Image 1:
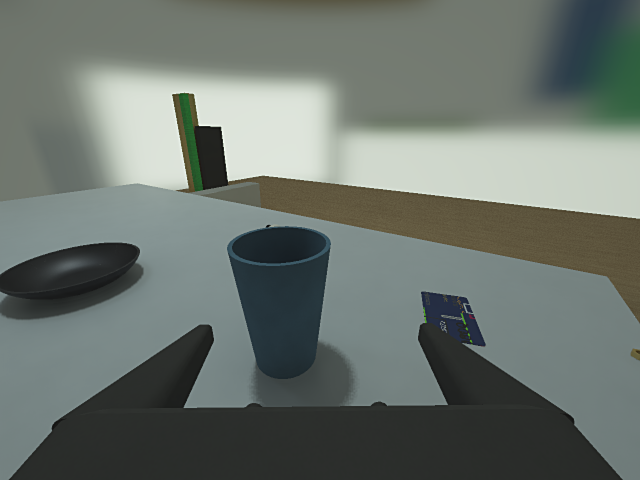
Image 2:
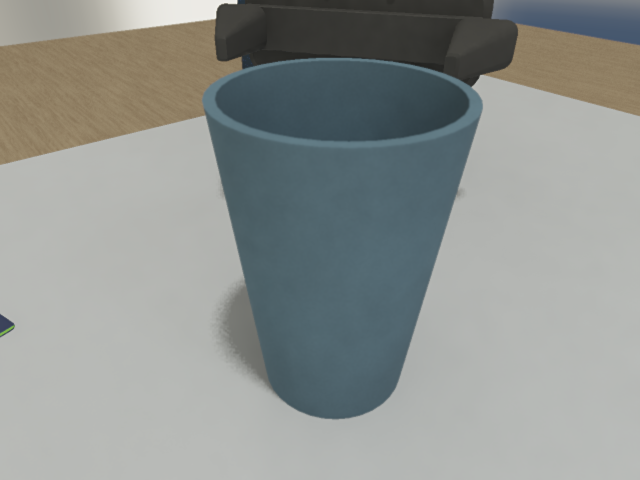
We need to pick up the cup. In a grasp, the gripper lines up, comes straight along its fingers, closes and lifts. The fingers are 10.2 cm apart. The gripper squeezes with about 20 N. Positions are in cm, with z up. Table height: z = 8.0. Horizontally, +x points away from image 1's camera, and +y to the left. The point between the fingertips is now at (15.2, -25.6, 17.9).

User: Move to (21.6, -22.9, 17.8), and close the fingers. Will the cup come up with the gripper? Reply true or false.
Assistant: false

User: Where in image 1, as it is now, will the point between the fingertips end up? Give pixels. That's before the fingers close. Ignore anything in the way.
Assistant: (280, 271)

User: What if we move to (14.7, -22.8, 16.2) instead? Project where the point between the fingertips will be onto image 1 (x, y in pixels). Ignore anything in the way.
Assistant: (260, 367)

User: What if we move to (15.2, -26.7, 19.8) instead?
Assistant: (340, 300)

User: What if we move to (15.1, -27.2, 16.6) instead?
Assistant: (347, 354)

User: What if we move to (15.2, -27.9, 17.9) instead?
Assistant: (363, 332)
